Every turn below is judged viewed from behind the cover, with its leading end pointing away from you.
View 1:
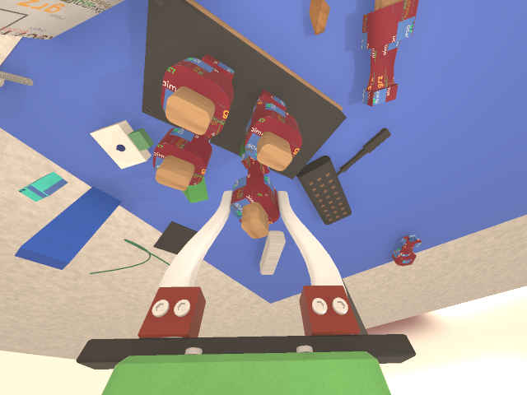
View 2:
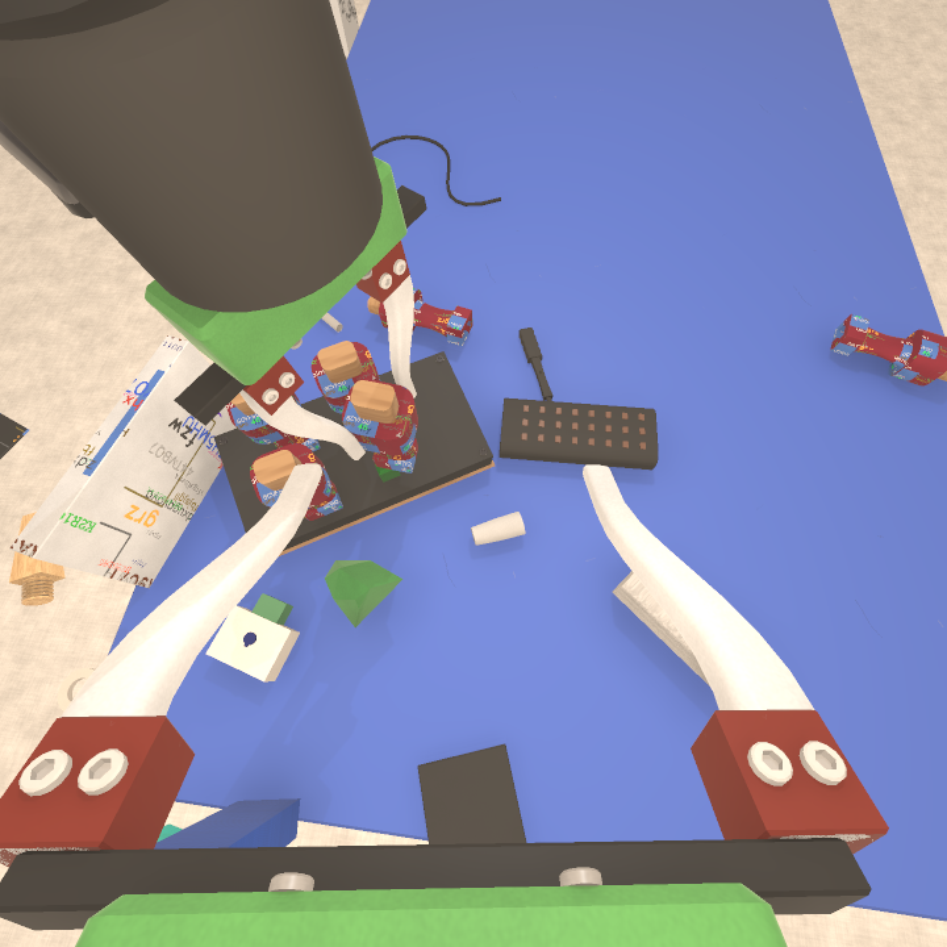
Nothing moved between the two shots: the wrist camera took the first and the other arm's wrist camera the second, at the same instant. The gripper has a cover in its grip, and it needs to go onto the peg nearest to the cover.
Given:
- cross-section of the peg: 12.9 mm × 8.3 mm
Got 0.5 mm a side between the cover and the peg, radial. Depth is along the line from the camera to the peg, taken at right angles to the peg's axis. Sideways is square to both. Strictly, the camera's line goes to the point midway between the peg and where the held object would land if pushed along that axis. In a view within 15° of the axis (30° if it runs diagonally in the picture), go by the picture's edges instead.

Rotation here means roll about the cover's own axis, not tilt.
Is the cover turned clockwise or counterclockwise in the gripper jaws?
counterclockwise
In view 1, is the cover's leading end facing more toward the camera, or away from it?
away
